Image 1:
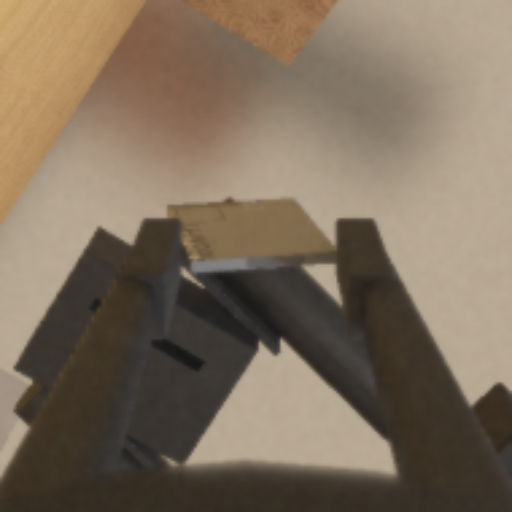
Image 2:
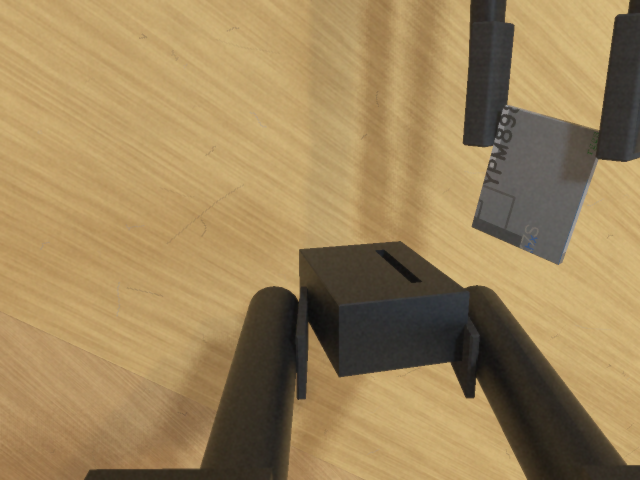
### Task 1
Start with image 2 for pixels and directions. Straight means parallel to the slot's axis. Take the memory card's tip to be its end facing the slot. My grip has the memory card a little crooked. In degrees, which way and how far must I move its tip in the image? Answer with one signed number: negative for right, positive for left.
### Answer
-10°

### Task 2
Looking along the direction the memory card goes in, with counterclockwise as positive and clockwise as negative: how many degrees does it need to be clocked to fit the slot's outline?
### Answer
-32°

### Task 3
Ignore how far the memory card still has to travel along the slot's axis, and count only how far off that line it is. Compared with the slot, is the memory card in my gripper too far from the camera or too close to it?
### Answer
It's too far from the camera.

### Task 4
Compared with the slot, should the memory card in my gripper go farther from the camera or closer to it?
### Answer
It should go closer to the camera.

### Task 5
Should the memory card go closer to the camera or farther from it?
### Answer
Closer

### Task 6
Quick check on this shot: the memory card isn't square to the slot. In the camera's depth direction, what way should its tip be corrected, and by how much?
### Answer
Toward the camera, 7°

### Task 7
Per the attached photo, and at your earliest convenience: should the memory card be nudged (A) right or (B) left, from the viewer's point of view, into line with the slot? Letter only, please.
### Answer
B

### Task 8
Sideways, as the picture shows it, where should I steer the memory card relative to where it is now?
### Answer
Further left

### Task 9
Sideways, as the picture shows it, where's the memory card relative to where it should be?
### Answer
Too far right
